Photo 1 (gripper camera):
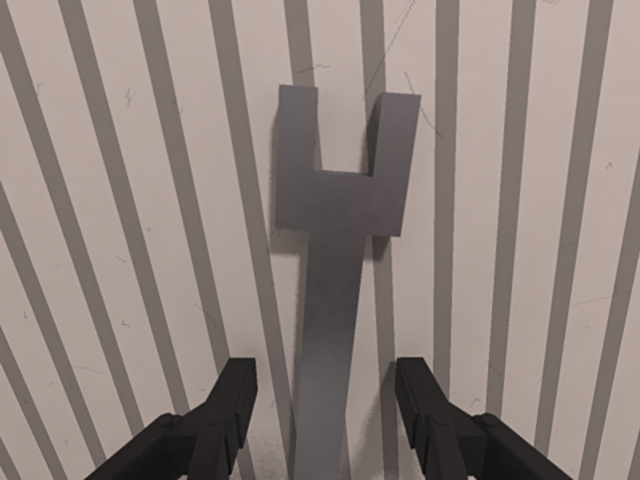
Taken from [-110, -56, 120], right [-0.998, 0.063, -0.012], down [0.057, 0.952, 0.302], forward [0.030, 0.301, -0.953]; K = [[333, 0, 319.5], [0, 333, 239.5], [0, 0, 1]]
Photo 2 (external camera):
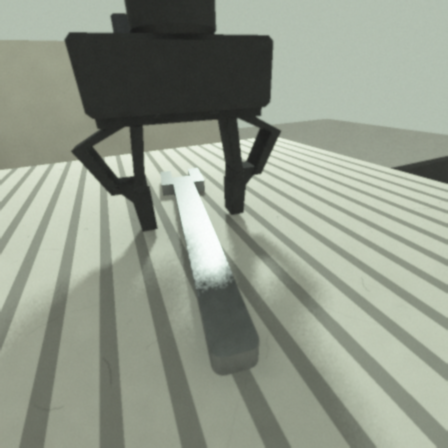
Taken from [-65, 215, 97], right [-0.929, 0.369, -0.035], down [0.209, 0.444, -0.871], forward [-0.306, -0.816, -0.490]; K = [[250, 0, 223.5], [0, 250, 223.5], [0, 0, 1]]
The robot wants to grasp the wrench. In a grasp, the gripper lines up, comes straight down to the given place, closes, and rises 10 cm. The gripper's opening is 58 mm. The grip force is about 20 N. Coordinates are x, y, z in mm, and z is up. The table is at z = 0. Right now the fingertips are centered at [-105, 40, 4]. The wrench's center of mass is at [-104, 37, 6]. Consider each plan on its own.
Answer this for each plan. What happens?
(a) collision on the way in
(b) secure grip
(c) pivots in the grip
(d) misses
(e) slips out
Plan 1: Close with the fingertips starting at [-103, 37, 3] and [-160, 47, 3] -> a
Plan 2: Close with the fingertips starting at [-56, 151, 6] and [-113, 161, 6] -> c
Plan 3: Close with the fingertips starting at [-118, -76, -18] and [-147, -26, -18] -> a
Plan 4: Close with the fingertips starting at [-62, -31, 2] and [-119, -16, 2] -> a
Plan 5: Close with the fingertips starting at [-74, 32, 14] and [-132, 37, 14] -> d
